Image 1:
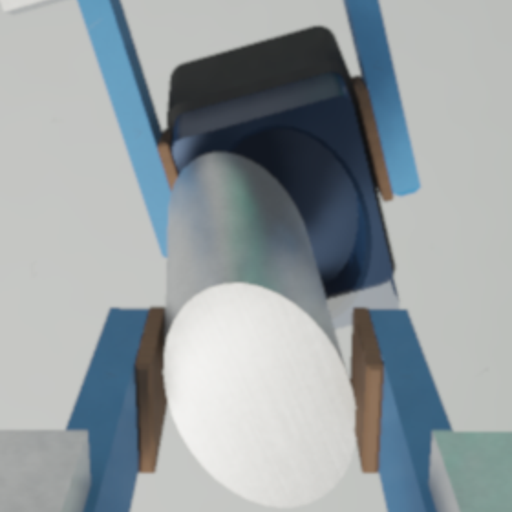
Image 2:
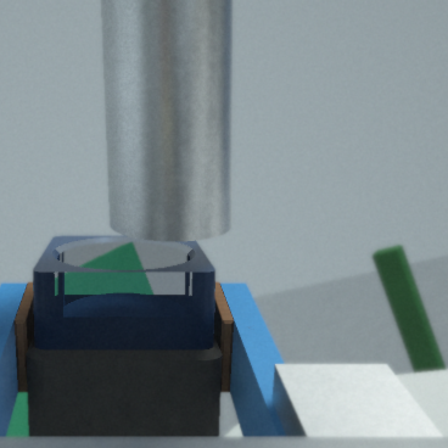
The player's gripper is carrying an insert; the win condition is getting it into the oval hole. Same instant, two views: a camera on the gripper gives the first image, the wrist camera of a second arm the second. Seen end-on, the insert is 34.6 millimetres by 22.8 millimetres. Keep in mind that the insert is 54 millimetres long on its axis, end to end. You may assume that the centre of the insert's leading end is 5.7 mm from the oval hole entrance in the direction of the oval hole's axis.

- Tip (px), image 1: (241, 246)
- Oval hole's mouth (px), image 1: (291, 231)
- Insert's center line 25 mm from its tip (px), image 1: (249, 307)
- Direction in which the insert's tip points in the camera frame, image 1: [-0.09, -0.46, 0.88]
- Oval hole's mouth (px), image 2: (123, 251)
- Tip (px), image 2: (169, 223)
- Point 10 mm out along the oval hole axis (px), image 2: (123, 200)
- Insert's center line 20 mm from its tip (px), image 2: (167, 116)
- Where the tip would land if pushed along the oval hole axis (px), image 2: (168, 253)
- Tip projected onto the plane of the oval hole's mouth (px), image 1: (240, 232)
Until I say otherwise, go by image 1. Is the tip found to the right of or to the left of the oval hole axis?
Left
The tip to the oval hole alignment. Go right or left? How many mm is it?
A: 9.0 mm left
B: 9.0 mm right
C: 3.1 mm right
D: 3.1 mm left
B
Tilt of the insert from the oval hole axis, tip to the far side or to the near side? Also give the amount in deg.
3 degrees to the far side
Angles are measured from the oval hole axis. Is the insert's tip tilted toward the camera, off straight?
No.
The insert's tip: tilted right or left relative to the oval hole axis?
Left
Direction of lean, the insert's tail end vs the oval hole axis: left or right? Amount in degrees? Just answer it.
2 degrees right
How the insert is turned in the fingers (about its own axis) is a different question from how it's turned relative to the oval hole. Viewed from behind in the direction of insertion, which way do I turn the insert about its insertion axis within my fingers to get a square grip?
Clockwise
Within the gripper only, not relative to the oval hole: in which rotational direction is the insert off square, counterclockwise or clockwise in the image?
Counterclockwise
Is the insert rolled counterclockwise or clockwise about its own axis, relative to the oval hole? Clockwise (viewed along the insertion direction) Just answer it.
Counterclockwise
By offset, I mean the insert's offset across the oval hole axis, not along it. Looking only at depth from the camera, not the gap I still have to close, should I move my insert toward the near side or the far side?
Toward the far side.
